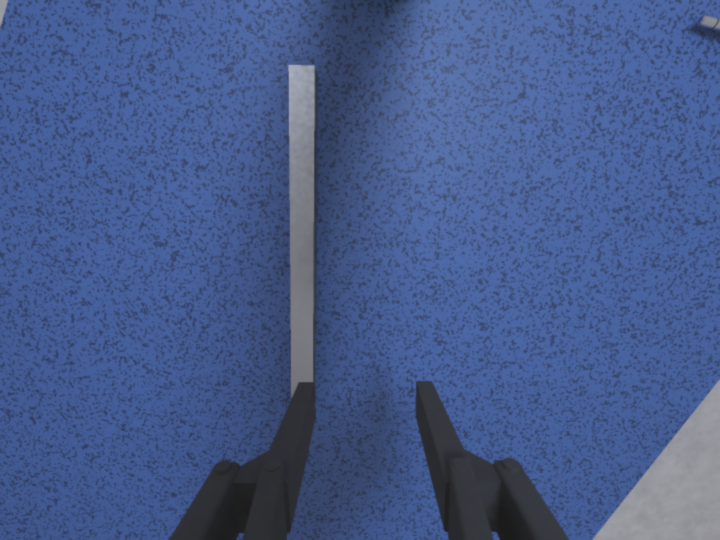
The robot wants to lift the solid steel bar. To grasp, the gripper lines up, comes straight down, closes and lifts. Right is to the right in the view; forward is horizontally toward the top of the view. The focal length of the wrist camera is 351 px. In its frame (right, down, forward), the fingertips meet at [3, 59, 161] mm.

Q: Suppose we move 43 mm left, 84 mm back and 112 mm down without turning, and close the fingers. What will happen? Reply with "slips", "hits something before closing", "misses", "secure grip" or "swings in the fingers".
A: swings in the fingers

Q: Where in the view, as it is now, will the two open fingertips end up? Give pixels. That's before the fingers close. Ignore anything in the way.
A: [283, 415] and [339, 415]

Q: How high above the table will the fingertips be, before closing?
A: 10 mm

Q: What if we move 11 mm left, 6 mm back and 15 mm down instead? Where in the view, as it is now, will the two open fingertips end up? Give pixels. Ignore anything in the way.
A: [297, 393] and [388, 392]

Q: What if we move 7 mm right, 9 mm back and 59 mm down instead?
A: [338, 360] and [411, 359]

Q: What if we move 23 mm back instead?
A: [316, 444] and [414, 443]

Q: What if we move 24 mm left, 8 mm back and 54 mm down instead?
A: [288, 361] and [363, 361]

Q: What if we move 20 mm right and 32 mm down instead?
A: [358, 367] and [442, 366]

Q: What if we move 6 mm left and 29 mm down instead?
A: [311, 368] and [396, 367]

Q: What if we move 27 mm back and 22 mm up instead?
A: [309, 489] and [421, 488]
